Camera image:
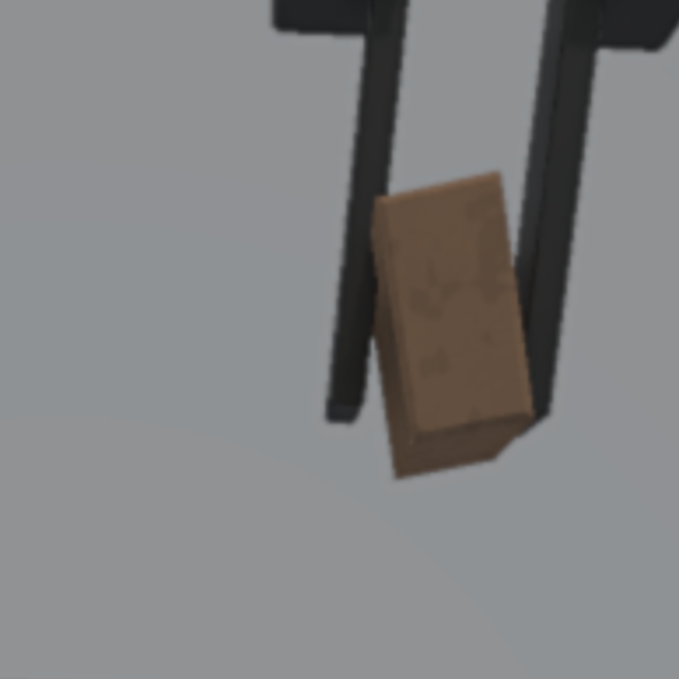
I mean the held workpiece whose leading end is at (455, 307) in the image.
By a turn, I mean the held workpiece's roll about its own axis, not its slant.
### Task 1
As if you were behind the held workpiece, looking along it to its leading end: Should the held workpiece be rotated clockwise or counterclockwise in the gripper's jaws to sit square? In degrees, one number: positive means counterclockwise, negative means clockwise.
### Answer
15
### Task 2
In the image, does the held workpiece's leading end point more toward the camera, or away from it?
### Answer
Toward
